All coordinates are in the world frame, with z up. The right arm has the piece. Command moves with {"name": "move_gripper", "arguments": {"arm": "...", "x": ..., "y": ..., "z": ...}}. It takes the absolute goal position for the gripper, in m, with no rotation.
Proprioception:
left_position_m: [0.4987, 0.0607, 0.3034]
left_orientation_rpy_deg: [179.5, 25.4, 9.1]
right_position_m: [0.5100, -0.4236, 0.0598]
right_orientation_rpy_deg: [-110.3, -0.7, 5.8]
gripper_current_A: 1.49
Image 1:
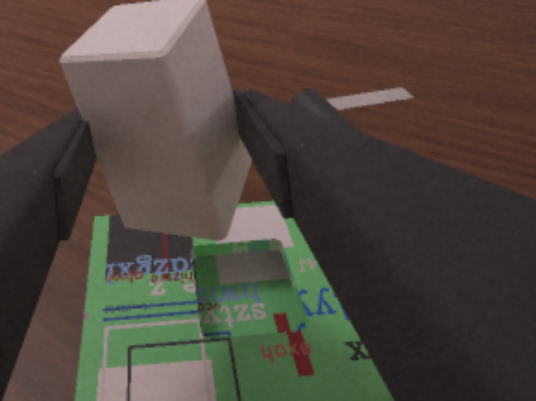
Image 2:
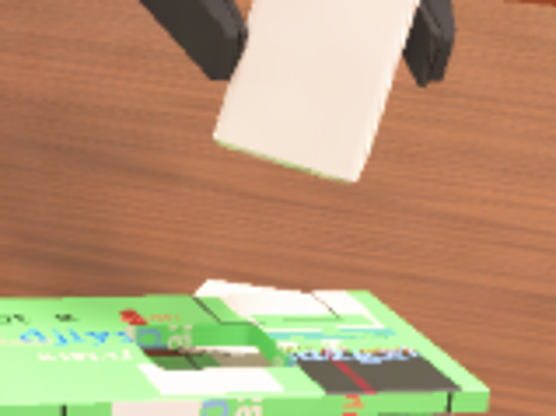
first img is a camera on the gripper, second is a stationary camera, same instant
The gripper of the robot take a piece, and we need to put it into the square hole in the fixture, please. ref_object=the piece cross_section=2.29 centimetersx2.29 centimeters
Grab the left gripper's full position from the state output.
[0.4987, 0.0607, 0.3034]
